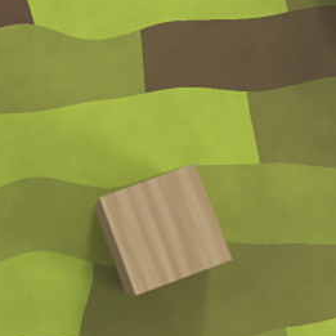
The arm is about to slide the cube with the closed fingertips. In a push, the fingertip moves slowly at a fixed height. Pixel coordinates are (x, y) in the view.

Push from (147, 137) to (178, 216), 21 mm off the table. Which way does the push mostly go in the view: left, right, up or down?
down

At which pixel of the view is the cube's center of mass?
(157, 231)

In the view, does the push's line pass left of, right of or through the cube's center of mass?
Right of it

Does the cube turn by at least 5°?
Yes.
